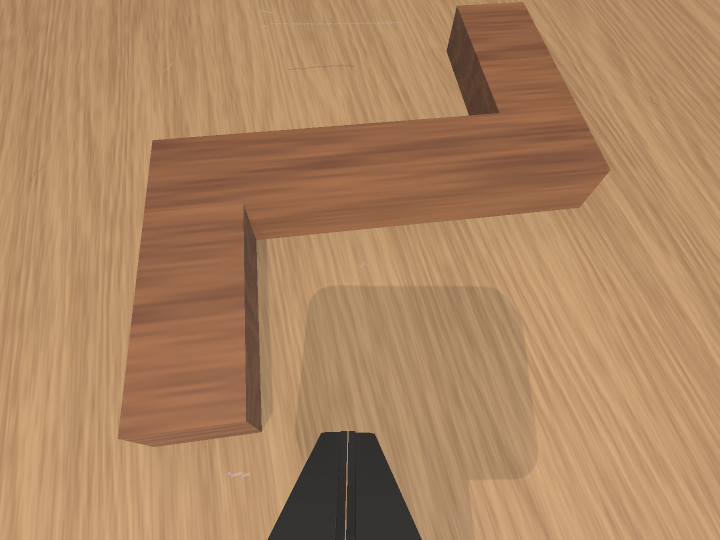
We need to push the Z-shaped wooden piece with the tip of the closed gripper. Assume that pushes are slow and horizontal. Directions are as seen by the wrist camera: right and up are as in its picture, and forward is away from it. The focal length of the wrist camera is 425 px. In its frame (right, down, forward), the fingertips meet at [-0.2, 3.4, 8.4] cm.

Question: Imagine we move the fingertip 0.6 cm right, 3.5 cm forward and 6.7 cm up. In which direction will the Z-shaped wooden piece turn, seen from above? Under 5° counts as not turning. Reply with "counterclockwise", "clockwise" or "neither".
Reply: neither

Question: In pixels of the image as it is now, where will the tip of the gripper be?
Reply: [374, 153]

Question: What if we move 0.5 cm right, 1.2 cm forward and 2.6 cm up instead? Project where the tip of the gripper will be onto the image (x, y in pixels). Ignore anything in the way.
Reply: [373, 305]

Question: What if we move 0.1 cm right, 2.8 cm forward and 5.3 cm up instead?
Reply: [352, 198]
